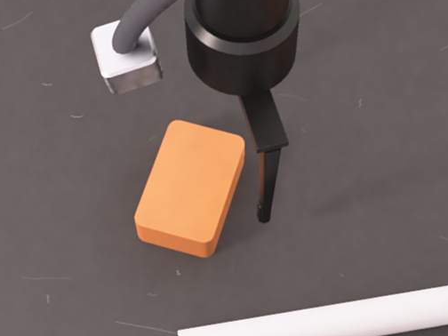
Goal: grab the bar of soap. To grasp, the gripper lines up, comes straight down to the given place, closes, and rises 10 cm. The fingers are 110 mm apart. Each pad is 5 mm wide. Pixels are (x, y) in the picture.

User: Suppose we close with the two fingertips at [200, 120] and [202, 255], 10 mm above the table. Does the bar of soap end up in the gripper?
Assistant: Yes
